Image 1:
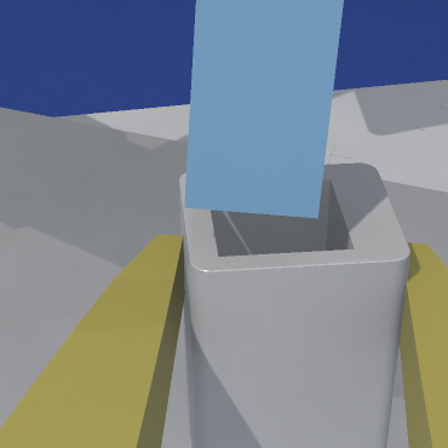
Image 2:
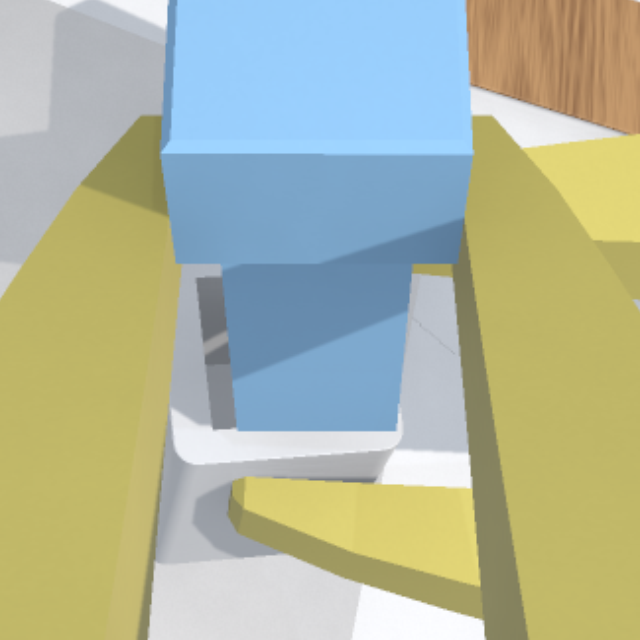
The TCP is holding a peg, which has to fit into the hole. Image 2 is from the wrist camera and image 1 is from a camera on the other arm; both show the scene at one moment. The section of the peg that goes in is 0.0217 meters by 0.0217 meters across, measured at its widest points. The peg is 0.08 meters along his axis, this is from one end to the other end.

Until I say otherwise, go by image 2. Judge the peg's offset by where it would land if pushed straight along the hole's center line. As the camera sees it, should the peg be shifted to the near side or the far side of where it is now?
the far side
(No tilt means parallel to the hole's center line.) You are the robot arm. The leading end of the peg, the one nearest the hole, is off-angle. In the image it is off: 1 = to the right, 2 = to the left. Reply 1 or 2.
1
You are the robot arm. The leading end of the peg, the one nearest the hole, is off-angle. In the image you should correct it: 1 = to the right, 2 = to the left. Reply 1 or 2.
2
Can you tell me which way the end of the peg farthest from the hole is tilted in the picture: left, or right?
Left
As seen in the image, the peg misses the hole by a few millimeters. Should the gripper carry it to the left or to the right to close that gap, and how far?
To the left, 4.9 mm
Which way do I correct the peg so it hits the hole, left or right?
left
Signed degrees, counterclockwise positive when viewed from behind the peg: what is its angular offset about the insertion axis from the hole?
-7.8
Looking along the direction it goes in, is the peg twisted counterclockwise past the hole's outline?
No.
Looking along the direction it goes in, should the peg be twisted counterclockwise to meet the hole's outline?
Yes.
